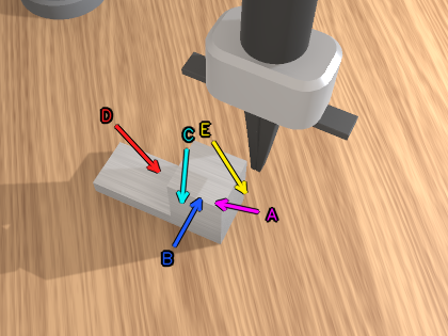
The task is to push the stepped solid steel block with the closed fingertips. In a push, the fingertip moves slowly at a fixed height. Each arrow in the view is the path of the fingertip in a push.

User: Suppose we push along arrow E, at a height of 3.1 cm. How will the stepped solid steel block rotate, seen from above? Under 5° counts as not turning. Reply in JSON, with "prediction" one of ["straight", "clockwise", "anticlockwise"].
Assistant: {"prediction": "clockwise"}
